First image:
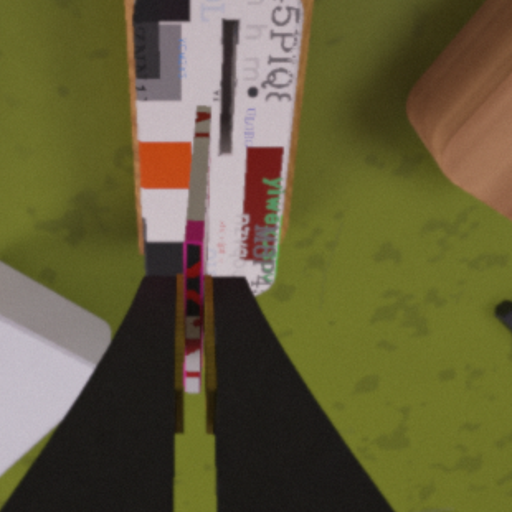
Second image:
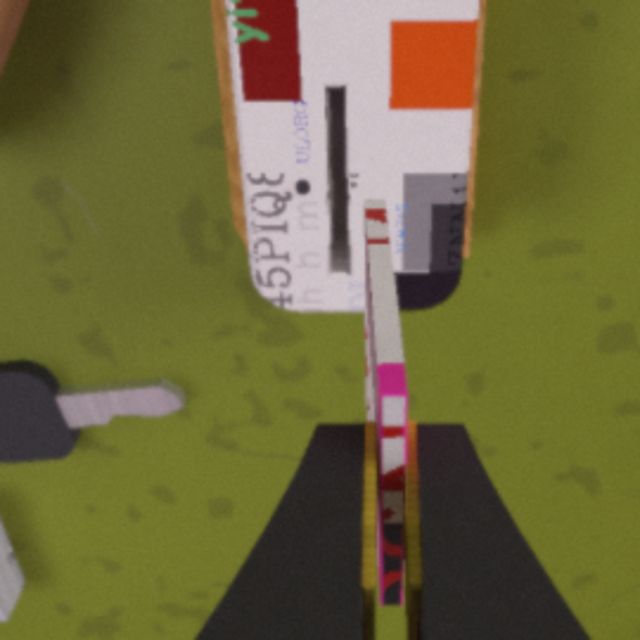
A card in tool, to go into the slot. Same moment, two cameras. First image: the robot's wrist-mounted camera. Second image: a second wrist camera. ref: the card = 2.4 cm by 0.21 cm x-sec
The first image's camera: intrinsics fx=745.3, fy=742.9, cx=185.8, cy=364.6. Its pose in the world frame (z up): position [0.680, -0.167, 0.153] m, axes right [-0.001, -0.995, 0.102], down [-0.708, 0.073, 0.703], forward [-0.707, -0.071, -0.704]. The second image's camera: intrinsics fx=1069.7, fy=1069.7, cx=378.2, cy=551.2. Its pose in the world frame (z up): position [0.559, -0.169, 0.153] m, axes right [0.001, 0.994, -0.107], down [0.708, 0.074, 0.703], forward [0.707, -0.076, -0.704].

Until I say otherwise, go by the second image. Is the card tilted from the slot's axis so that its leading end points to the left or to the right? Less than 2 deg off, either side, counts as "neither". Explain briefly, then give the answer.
Leading end at (375, 305)
30 mm back along its center line: (391, 495)
If it were straight, that would be at (373, 496)
The difference has a component of 17.6 px to the right
At about 11.7 px/mm, that's 17.6 / 11.7 = 1.5 mm
Its tail end leans asin(1.5 / 30) = 3° that way, so its leading end points to the left
=> left

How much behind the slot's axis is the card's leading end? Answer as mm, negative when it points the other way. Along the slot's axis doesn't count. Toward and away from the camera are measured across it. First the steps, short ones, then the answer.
The second image: leading end at (375, 305), slot at (337, 186)
The first image: leading end at (202, 181), slot at (228, 91)
Let g be the gap along the axis, d the offset away from the second image's camera, and s the offset to the right in the second image
s ≈ 4.7 mm
In the second image it looks 11.6 mm out along the axis: 0.44 g + 0.9 d - 0.03 s = 11.6
In the first image it looks 12.2 mm out along the axis: 0.42 g - 0.89 d - 0.15 s = 12.2
Solving: g = 28.7 mm, d = -1.0 mm
=> -1.0

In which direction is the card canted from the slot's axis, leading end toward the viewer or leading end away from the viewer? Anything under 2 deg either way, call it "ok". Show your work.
If it were straight, the card would be seen about 32° from end-on
It's seen about 32° from end-on
Its tail end leans 32 - 32 = 0°
=> ok

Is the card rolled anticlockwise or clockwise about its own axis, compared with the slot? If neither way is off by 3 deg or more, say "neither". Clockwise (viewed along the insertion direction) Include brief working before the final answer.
Across its leading end, its midline runs from (365, 306) to (385, 305)
Matched to the slot, that would run from (365, 306) to (385, 305)
So it's rolled about 0°
=> neither

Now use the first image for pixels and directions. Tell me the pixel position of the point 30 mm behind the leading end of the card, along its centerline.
(193, 314)

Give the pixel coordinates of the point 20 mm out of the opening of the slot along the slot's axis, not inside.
(232, 148)

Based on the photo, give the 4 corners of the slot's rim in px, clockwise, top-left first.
(223, 19), (238, 19), (232, 154), (218, 154)

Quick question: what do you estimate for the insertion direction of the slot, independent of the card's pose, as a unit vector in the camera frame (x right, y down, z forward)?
[0.00, -0.71, 0.71]

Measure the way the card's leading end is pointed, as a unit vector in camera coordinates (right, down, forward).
[0.05, -0.71, 0.70]

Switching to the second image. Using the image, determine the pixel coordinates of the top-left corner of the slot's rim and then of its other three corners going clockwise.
(324, 87), (345, 87), (349, 273), (330, 273)

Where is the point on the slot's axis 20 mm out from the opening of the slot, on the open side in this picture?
(332, 269)

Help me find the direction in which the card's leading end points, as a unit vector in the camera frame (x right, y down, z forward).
[-0.05, -0.70, 0.71]

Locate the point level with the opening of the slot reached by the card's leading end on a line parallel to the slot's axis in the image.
(376, 180)

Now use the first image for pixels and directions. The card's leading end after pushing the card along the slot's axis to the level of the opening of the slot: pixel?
(200, 95)
